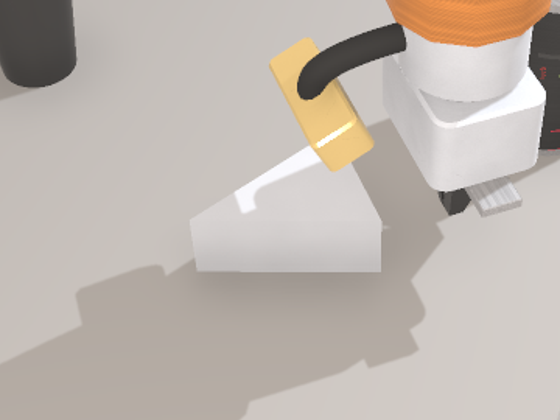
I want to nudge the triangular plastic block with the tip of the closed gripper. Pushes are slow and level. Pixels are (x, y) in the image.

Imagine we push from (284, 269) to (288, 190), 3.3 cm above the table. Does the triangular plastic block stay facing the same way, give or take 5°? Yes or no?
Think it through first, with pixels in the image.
In the image, it goes mostly up.
The center of mass is at (303, 215). Projected to the push's height, it's at (302, 200).
The push's line passes left of the center of mass.
Pushing up, left of the center of mass, turns it clockwise.
Answer: No
